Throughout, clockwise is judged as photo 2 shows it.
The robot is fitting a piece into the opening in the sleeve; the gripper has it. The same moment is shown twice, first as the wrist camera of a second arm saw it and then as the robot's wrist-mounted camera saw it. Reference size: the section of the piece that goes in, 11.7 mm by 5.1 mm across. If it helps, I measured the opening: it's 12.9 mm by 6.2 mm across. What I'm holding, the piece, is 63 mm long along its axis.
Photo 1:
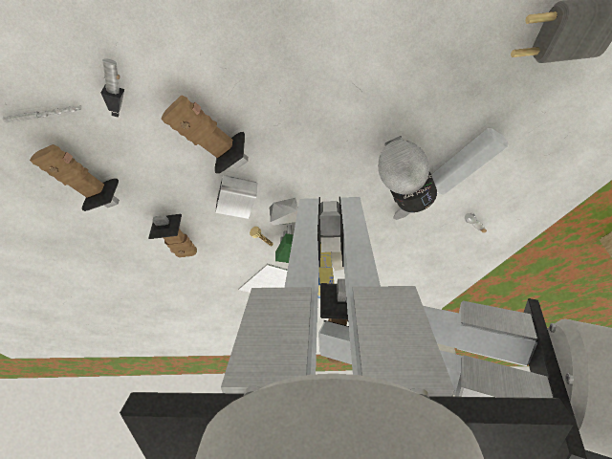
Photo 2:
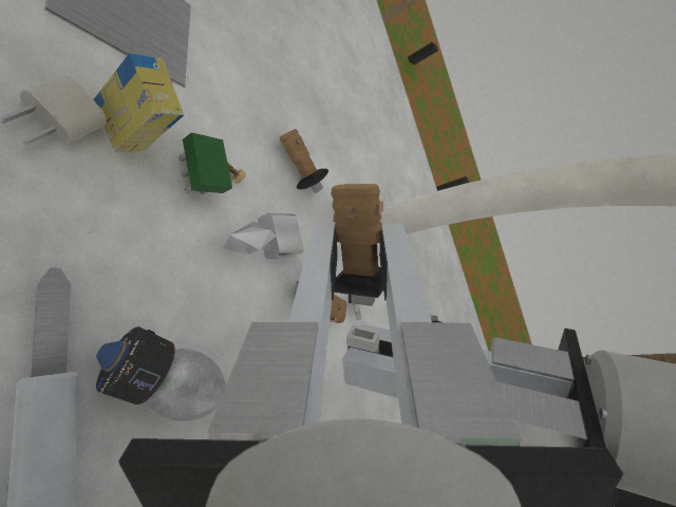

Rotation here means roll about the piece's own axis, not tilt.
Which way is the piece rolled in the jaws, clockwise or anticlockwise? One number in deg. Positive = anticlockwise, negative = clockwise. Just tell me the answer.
-21.0
